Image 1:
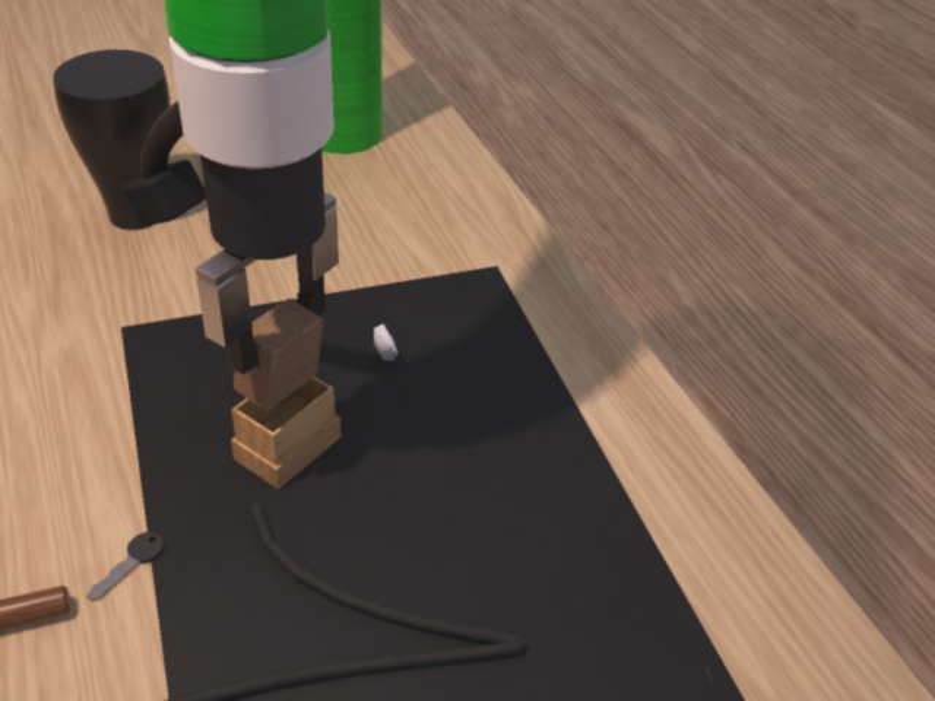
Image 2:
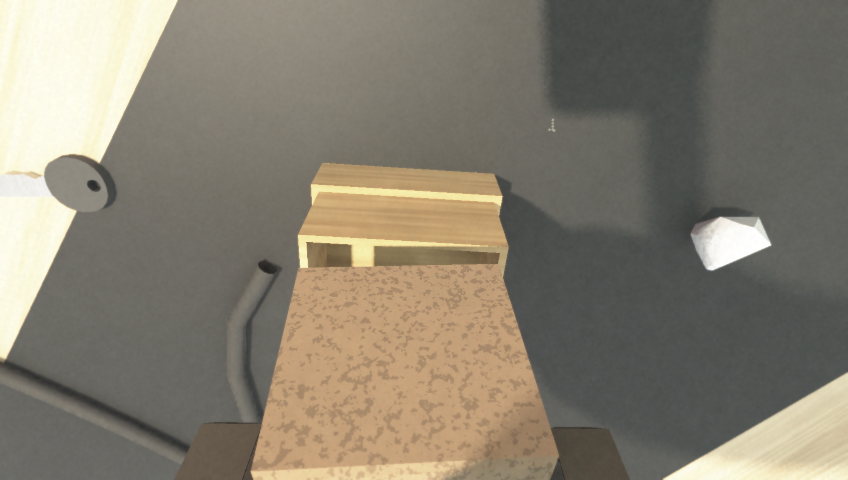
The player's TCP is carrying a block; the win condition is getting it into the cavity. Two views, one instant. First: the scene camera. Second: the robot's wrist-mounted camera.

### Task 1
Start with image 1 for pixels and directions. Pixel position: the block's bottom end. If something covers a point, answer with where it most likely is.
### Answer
[275, 382]

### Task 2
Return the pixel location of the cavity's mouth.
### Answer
[283, 398]

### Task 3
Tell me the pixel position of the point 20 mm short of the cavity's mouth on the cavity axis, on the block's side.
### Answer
[281, 373]

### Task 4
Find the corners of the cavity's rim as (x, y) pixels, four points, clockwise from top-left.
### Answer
[236, 409], [293, 366], [329, 388], [273, 432]

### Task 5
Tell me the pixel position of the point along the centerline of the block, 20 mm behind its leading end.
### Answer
[278, 357]

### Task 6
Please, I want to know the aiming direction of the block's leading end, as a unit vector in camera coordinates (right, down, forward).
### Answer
[-0.18, 0.73, 0.66]

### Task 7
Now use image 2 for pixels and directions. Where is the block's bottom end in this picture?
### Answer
[399, 305]

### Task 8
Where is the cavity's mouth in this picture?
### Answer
[401, 296]

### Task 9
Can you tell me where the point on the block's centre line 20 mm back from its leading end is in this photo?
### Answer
[402, 379]

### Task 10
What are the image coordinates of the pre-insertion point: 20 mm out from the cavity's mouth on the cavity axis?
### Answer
[397, 353]

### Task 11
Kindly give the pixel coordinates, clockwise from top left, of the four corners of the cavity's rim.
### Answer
[306, 241], [500, 252], [483, 344], [312, 336]

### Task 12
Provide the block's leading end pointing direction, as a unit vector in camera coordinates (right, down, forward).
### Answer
[-0.07, -0.59, 0.81]

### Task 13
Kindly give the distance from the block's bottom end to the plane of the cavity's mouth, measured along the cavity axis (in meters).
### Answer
0.010

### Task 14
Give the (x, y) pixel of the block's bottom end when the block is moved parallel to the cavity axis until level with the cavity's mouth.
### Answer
[401, 281]

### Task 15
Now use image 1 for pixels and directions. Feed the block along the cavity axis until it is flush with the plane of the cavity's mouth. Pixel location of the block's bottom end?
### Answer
[277, 394]

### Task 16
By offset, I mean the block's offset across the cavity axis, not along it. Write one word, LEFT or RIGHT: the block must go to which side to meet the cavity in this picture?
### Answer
RIGHT

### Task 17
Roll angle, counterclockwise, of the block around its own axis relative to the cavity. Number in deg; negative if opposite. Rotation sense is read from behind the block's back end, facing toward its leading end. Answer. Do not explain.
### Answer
+2.4

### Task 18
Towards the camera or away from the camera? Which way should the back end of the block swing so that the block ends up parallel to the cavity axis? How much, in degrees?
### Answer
1.8 degrees away

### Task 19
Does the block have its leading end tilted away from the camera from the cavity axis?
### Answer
Yes

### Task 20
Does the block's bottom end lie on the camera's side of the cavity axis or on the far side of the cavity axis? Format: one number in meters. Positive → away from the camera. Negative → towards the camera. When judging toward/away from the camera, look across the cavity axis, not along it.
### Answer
+0.004

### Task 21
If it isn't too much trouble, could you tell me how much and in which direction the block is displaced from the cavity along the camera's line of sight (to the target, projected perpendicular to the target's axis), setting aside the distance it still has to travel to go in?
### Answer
4 mm away from the camera

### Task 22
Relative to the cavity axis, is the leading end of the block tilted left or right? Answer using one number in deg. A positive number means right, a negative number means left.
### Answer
-7.2
